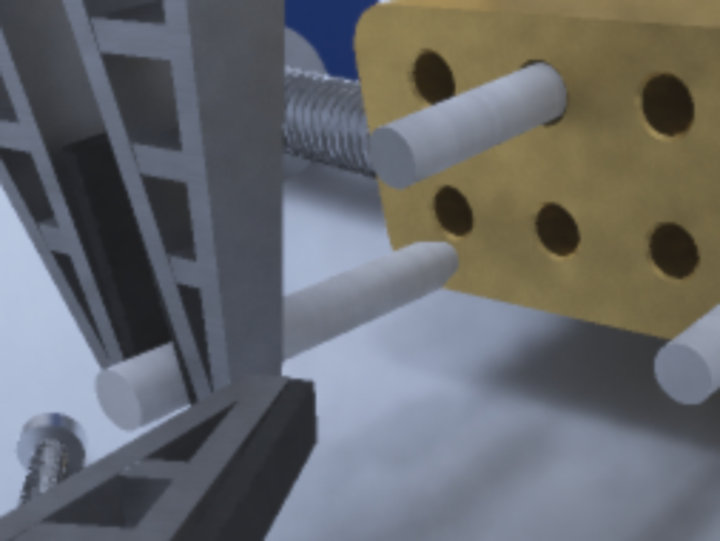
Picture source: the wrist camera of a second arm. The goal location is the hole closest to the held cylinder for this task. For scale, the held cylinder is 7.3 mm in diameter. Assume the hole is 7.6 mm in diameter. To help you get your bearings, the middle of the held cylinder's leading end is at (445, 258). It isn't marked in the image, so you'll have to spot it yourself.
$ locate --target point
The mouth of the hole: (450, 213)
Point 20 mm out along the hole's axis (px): (357, 260)
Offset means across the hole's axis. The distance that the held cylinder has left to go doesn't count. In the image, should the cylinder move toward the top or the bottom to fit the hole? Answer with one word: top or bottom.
top
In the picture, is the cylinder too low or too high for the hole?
It's too low in the picture.
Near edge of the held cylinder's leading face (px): (456, 253)
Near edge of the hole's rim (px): (466, 204)
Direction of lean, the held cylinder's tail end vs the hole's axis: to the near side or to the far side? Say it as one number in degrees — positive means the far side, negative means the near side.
-5
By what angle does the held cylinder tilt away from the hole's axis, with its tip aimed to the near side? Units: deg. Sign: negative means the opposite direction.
-5
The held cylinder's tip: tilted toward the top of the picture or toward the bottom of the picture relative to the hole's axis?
Down
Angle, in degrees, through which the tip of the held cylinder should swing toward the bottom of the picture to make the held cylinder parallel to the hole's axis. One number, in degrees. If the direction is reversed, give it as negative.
-3
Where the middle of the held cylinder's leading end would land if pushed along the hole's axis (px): (473, 243)
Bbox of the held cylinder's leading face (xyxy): [431, 241, 458, 275]
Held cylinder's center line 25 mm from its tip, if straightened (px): (322, 325)
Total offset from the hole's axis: 5.6 mm
